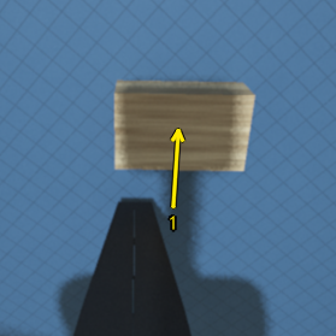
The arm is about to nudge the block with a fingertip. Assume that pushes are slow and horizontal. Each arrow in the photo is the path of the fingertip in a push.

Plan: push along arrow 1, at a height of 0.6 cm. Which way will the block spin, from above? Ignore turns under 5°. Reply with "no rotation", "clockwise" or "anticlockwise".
no rotation
